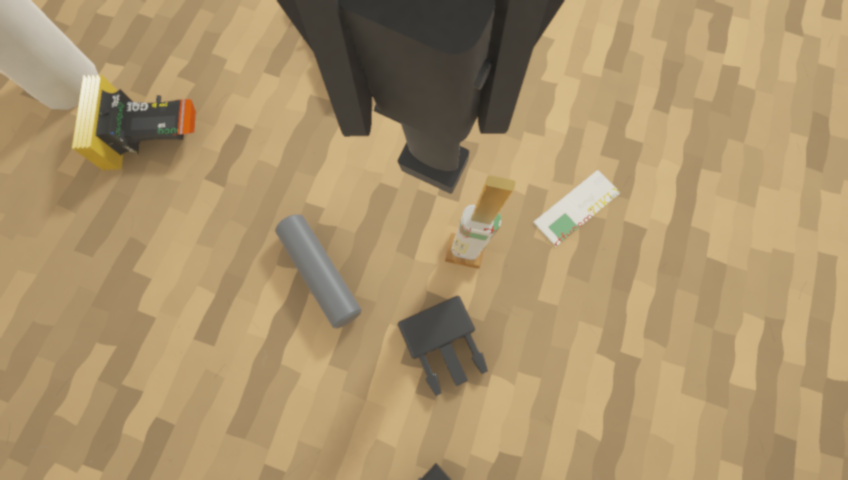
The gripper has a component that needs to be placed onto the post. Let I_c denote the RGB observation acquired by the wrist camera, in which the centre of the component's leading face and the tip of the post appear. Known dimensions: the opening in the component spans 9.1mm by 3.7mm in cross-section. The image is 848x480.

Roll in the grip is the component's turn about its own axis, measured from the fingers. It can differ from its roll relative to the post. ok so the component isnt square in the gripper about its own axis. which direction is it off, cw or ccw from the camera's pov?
cw

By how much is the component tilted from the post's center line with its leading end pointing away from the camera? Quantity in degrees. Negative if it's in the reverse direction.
6

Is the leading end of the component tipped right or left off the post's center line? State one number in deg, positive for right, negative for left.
1

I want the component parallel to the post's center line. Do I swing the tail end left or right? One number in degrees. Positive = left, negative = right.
-1

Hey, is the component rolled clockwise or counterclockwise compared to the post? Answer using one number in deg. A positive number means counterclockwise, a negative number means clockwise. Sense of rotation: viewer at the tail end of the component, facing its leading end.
-14

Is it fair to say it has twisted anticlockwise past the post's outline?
No
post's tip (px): [500, 182]
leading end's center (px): [434, 165]
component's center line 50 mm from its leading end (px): [426, 106]
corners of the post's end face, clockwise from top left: [487, 174], [515, 180], [513, 191], [485, 185]
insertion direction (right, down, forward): [0.01, 0.16, 0.99]
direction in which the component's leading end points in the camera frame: [0.05, 0.07, 1.00]
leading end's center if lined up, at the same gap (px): [503, 177]
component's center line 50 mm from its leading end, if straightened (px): [437, 82]
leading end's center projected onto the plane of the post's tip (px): [434, 171]
